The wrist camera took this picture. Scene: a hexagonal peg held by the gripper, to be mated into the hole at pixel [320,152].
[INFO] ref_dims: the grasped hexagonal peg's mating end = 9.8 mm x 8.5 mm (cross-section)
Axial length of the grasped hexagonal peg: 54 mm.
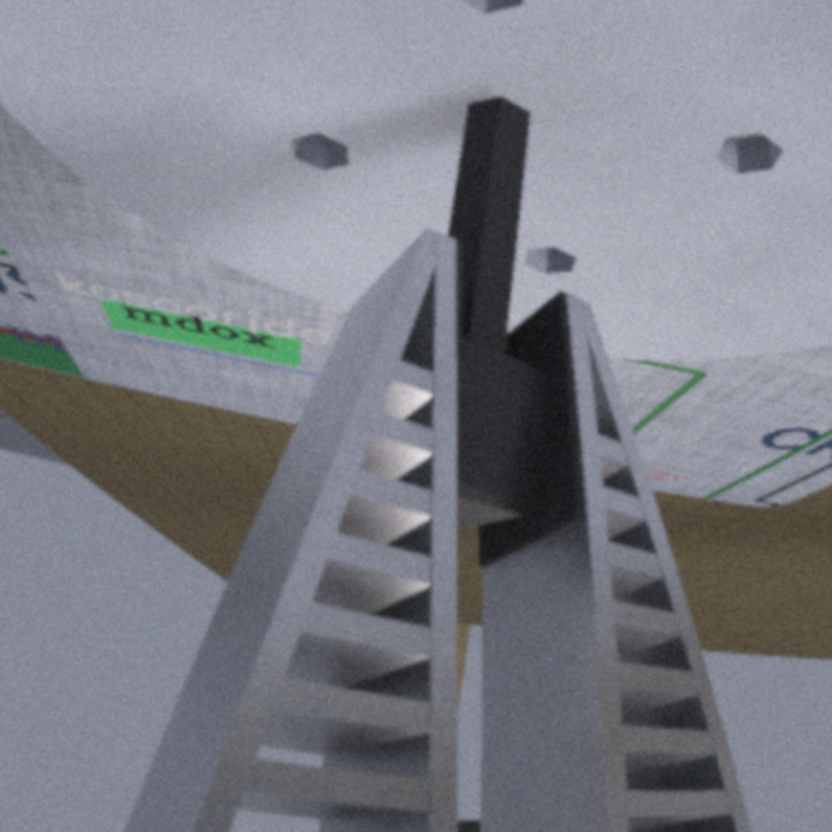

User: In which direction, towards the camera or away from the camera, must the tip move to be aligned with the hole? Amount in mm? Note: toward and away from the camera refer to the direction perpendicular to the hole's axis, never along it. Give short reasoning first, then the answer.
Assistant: Tip at (498, 115), hole at (320, 152)
Gap along the axis ≈ 1.3 mm
Pushed straight in, it lands at (499, 108)
Its miss has a component of 80.6 px towards the camera
Scale that way ≈ 4.1 px/mm
Offset = 80.6 / 4.1 = 19.7 mm
Final answer: 19.7 mm away
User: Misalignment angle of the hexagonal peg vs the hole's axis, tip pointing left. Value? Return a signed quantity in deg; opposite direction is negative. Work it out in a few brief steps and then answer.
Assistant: Tip at (498, 115)
30 mm back along its center line: (472, 309)
If it were straight, that would be at (468, 312)
The difference has a component of 2.9 px right
At about 8.41 px/mm, that's 2.9 / 8.41 = 0.3 mm
Its back end leans asin(0.3 / 30) = 1° that way, so its tip points left
Final answer: 1
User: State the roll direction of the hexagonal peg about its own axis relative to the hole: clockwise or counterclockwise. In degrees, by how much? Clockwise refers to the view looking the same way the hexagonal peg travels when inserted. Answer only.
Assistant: 0°
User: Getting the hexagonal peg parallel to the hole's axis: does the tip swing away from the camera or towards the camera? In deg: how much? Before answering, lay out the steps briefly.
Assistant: Tip at (498, 115)
30 mm back along its center line: (472, 309)
If it were straight, that would be at (468, 312)
The difference has a component of 3.4 px towards the camera
At about 3.83 px/mm, that's 3.4 / 3.83 = 0.9 mm
Its back end leans asin(0.9 / 30) = 2° that way, so its tip points away from the camera
Final answer: 2° towards
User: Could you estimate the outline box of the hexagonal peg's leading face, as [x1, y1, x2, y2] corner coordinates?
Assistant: [471, 96, 525, 133]
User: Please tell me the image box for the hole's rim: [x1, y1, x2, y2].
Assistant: [292, 133, 348, 169]
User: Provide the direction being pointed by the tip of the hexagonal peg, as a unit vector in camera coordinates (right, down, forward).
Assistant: [0.13, -0.89, 0.43]
